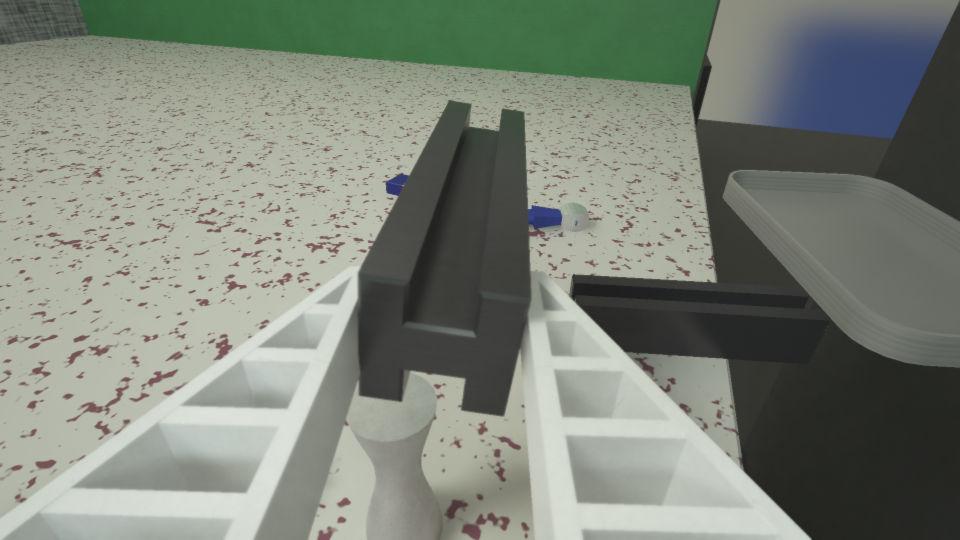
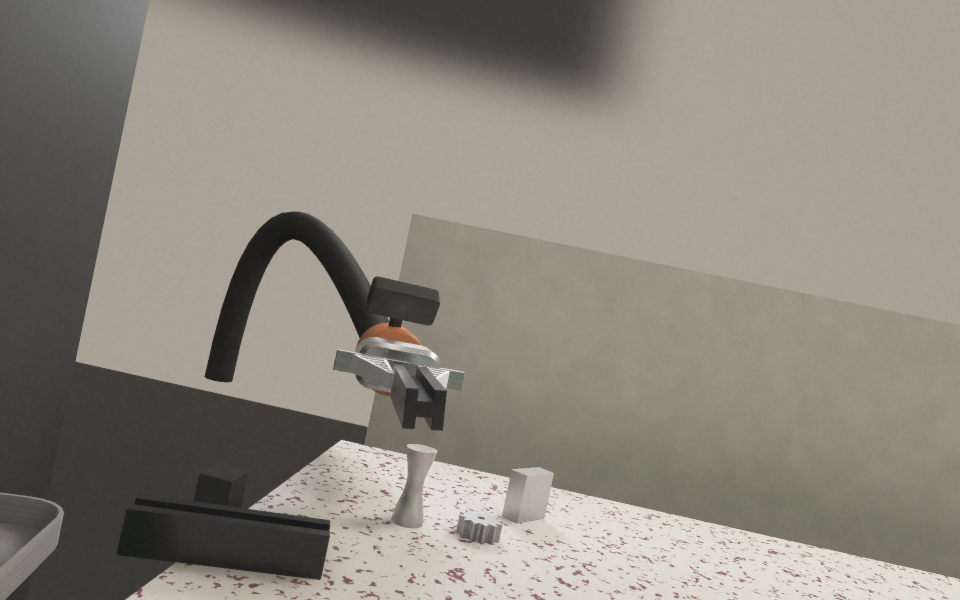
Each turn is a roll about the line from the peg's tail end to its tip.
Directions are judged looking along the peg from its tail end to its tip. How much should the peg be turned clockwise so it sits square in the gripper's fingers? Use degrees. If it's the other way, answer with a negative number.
-6.1
